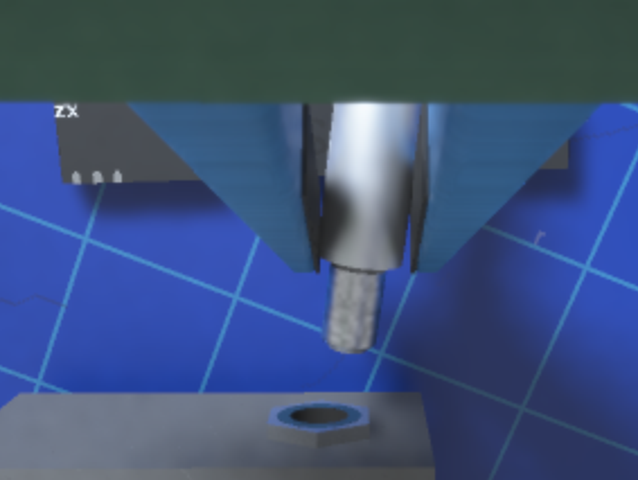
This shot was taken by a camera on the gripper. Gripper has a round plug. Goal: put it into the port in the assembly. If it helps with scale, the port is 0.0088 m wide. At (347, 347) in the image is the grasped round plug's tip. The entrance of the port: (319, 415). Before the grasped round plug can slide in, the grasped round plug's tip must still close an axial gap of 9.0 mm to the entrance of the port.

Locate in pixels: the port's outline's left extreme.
(289, 415)
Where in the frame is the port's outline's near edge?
(318, 423)
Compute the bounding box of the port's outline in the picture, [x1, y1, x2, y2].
[289, 407, 348, 423]
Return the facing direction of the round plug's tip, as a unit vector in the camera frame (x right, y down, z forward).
[-0.14, 0.93, 0.34]
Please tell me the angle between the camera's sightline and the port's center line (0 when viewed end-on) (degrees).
74
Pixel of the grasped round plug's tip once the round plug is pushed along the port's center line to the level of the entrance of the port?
(347, 404)
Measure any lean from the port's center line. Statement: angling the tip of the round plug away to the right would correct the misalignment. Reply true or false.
true
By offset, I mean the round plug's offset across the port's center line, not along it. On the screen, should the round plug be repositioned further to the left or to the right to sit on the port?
It should be repositioned further to the left.
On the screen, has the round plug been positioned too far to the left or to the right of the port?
It has been positioned too far to the right.
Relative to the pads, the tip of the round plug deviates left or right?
Left
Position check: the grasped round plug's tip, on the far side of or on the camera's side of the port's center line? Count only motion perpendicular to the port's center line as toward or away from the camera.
Far side
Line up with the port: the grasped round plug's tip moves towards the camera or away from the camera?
Towards
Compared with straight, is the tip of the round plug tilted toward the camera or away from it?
The tip is tilted 5° away from the camera.
